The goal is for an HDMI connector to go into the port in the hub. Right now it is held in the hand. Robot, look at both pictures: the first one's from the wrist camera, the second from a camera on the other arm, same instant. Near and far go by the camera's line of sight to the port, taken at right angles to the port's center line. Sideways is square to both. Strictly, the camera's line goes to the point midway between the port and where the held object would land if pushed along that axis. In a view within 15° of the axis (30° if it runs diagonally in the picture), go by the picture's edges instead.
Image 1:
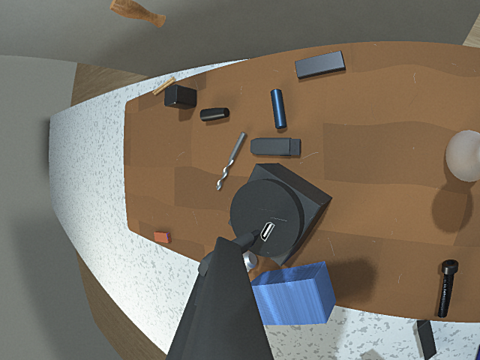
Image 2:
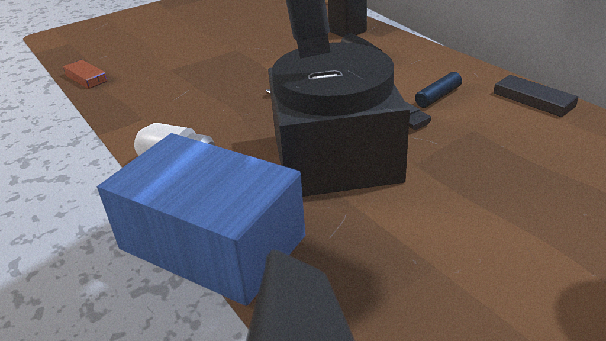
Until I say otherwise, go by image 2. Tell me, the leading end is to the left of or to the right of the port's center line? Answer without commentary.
left
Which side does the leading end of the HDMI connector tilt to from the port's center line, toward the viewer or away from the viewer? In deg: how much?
0°
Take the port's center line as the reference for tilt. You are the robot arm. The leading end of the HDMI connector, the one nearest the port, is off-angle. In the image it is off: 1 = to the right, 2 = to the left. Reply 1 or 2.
1
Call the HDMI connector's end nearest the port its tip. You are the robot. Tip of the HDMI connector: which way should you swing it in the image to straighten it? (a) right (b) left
b
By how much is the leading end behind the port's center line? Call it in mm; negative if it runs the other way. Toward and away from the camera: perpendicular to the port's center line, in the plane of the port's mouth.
2
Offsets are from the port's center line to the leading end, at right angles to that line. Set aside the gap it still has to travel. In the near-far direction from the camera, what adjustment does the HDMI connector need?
Move it nearer the camera.
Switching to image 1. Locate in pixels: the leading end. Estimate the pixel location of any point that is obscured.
(255, 236)
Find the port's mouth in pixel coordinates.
(266, 231)
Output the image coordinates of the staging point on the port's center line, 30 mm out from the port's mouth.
(243, 243)
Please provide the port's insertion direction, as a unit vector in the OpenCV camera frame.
[0.56, -0.09, 0.82]
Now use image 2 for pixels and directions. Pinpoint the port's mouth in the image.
(324, 74)
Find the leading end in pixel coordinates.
(314, 53)
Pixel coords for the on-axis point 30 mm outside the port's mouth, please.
(322, 10)
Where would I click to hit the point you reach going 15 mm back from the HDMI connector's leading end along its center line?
(309, 22)
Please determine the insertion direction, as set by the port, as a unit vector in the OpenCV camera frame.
[0.06, 0.81, 0.58]
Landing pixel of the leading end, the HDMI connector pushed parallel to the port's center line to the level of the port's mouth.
(315, 73)
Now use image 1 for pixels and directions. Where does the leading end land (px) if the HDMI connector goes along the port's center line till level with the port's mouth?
(261, 232)
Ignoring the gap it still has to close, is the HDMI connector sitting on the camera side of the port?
No
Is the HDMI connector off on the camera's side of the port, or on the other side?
the other side
